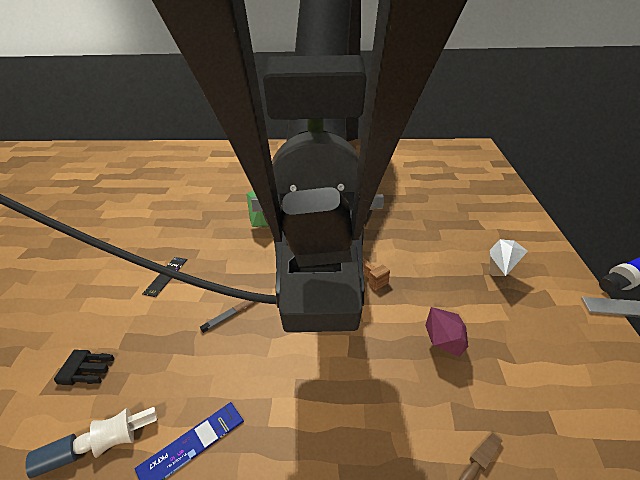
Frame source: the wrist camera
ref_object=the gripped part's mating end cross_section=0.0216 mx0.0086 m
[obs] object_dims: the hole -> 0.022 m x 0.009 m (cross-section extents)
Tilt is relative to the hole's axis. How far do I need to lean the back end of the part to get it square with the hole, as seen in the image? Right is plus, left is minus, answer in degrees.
8°
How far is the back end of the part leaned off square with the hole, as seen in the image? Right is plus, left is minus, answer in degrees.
-8°
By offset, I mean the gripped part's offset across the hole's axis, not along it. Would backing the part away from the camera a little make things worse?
No
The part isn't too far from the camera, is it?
No, it isn't.
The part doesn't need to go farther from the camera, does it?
Yes, it does.
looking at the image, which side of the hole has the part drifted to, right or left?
right
